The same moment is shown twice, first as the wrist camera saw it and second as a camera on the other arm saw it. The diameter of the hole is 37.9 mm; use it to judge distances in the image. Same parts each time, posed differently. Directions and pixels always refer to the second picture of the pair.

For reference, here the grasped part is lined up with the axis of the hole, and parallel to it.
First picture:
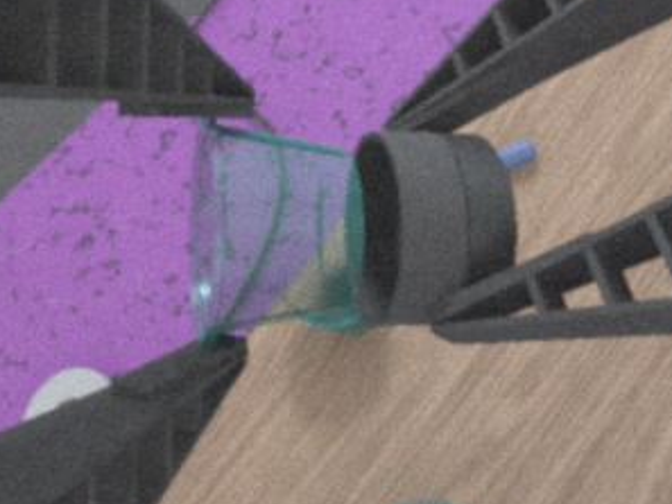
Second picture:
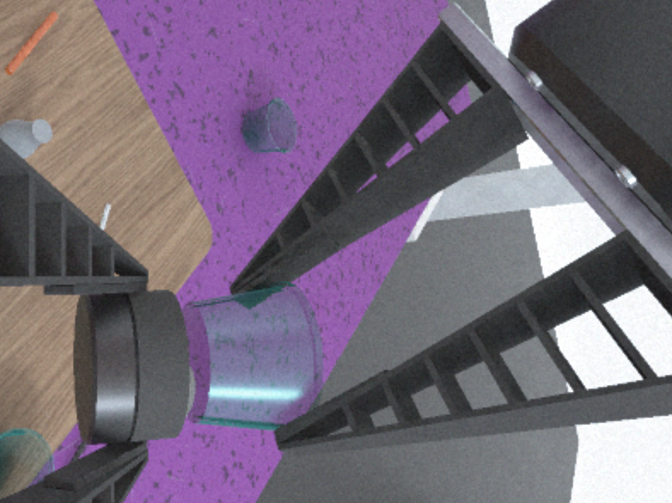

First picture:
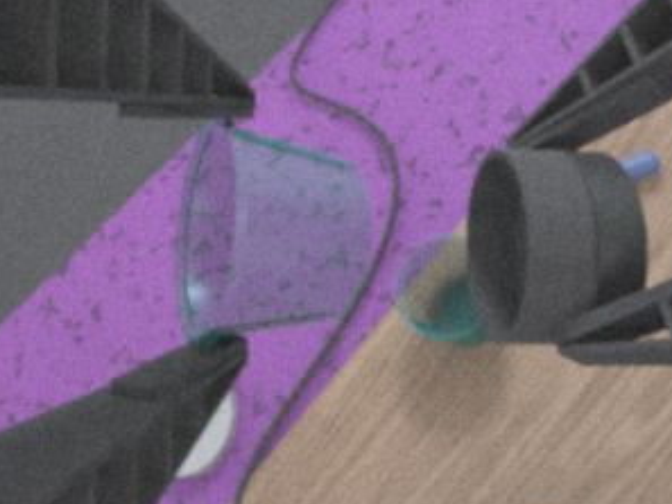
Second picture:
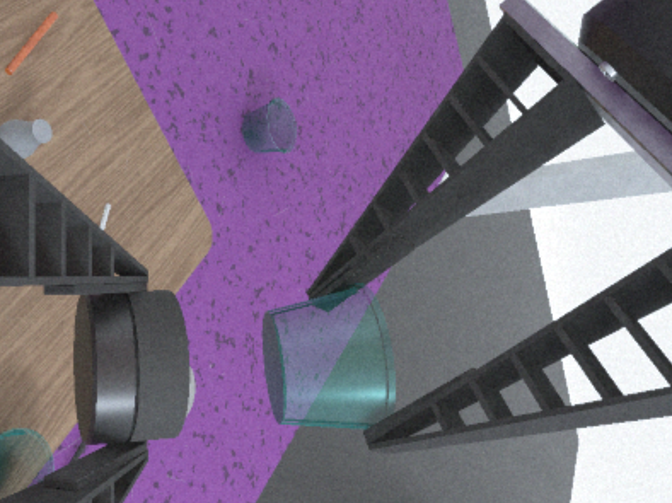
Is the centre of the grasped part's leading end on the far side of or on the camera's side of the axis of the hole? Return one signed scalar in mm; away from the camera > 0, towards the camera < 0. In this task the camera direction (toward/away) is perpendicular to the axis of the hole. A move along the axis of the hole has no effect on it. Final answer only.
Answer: 3.8
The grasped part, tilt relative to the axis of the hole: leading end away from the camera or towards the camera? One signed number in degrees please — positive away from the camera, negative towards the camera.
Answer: 16
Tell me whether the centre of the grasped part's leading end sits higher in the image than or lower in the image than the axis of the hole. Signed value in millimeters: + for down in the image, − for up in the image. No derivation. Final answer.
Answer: 2.5
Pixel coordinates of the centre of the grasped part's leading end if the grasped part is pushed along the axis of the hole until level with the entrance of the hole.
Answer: (165, 372)
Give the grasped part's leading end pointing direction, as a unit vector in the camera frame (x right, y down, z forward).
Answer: [-0.99, 0.09, -0.06]

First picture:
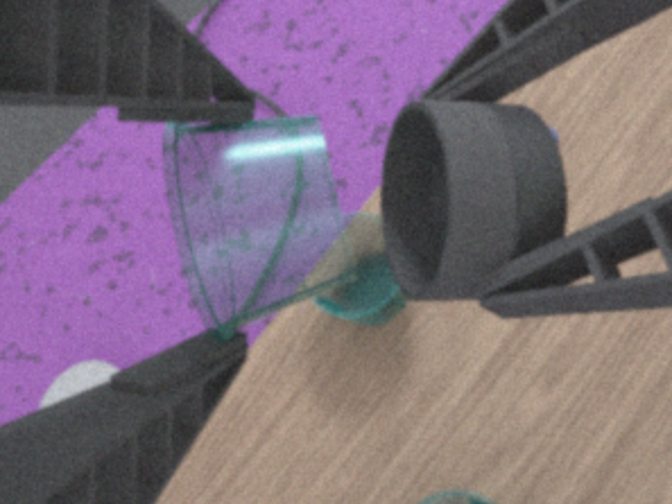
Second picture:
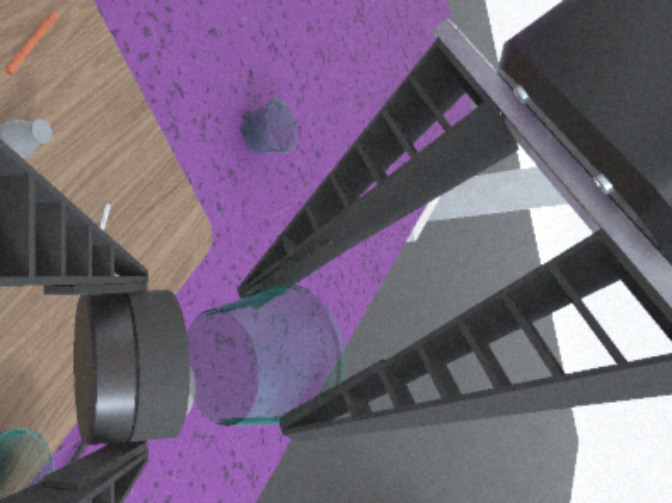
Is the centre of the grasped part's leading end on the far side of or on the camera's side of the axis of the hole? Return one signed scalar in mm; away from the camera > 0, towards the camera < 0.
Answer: 1.6
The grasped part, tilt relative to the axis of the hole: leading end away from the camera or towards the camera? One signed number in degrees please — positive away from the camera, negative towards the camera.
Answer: -20
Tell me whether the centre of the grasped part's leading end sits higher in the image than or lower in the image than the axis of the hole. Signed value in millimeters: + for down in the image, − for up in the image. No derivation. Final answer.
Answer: 1.7
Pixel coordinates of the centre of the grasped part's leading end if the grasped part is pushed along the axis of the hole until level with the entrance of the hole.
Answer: (167, 369)
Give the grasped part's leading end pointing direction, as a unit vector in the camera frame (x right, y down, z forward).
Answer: [-0.78, 0.04, -0.63]

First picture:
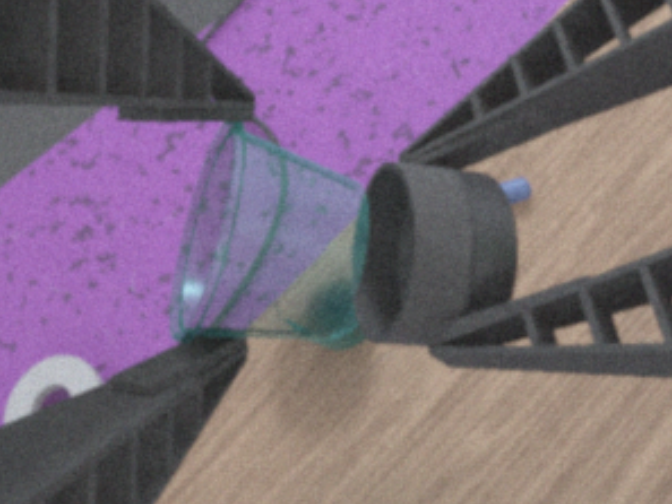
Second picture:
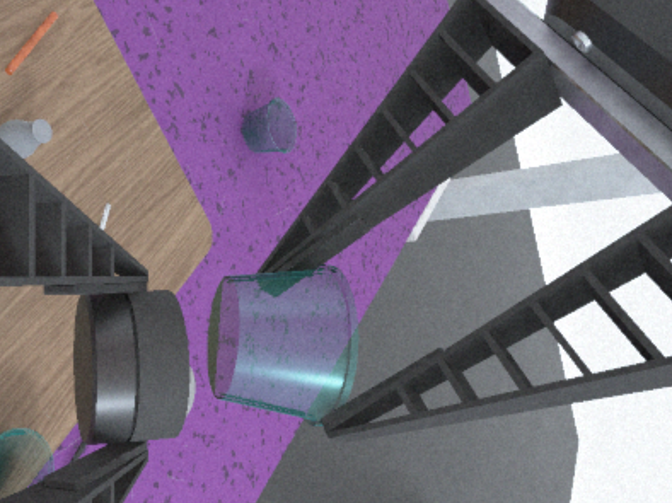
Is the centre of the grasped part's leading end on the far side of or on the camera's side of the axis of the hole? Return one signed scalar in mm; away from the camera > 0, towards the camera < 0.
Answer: -8.1
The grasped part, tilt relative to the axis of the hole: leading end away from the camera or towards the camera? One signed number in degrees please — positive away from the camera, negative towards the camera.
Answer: 5
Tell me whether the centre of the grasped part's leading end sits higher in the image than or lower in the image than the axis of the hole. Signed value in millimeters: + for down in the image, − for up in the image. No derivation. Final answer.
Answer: -6.7
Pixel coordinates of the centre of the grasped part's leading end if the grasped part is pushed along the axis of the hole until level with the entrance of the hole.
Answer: (175, 338)
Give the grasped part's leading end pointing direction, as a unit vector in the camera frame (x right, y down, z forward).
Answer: [-0.97, -0.09, -0.22]
